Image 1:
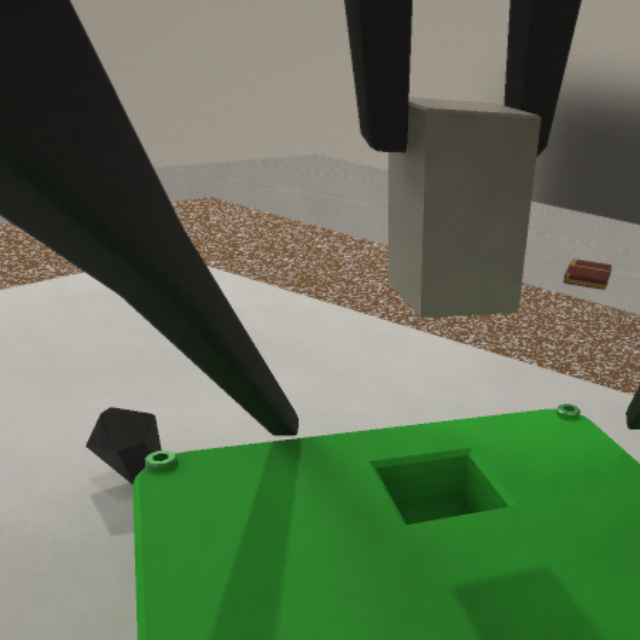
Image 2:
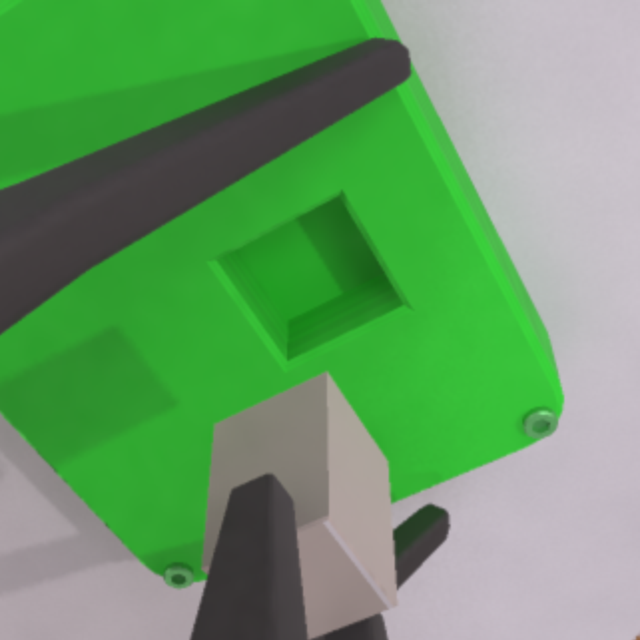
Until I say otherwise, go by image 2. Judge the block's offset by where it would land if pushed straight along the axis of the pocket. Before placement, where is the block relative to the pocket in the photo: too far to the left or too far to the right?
It's too far to the left.

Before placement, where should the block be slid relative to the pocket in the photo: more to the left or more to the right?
It should be slid more to the right.

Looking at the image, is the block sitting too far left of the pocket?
Yes
